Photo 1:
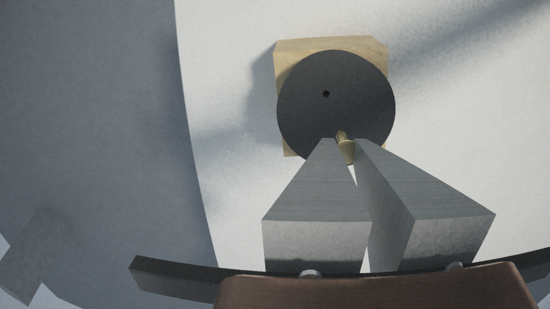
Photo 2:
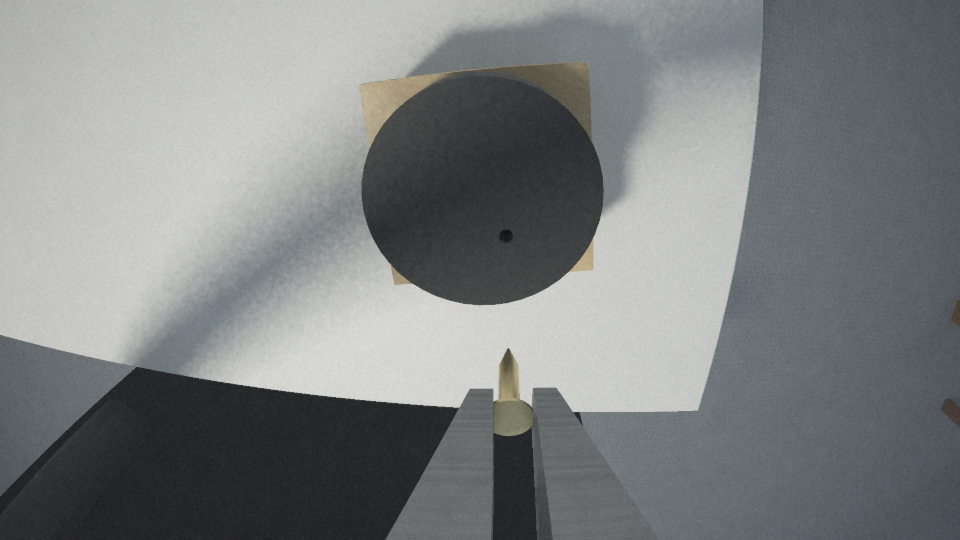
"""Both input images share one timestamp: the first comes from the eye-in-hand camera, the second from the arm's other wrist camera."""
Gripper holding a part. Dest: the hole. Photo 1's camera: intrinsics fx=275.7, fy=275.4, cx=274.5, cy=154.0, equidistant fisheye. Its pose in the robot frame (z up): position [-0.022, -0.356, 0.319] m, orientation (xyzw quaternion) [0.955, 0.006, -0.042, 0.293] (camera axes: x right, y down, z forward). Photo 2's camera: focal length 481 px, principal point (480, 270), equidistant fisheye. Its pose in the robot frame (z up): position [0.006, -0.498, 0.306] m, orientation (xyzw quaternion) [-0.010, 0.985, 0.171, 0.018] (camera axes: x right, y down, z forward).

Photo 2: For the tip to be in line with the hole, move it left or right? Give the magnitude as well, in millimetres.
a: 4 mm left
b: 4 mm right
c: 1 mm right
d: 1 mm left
c

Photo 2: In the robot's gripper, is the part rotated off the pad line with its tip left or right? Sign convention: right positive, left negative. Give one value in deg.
1

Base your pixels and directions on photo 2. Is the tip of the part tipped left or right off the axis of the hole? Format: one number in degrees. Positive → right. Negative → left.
1
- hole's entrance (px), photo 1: (326, 94)
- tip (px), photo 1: (339, 130)
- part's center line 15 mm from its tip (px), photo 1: (342, 141)
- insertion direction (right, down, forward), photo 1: [0.10, -0.45, 0.89]
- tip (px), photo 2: (508, 349)
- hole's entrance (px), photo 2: (506, 236)
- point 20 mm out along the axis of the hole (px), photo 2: (507, 255)
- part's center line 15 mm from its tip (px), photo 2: (508, 382)
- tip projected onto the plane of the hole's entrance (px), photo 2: (503, 236)
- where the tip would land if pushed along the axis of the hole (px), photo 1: (327, 94)
